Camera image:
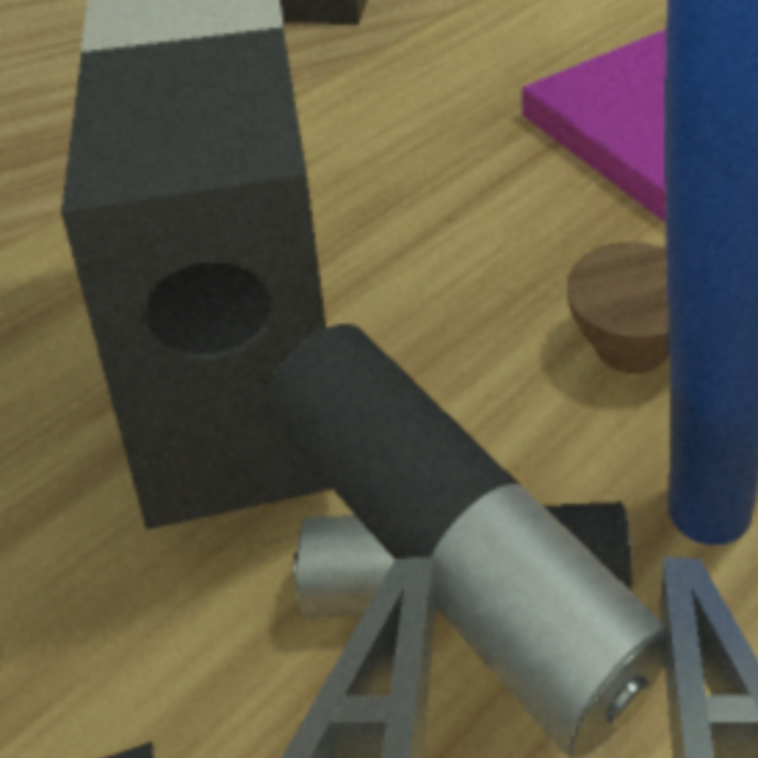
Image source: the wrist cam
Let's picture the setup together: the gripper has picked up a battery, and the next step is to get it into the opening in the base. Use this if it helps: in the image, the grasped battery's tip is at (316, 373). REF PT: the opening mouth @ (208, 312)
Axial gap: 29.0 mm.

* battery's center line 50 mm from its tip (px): (623, 696)
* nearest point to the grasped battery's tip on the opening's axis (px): (215, 475)
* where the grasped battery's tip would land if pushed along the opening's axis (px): (295, 220)
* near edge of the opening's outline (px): (203, 266)

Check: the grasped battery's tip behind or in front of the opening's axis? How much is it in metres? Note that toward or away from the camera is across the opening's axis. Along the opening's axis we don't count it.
in front, 0.014 m

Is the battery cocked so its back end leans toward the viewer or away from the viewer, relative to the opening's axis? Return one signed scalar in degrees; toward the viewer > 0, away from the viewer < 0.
-3

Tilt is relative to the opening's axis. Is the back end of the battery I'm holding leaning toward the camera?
No.

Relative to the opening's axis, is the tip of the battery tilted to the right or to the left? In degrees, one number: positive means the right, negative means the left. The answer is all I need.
-28
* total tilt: 28°
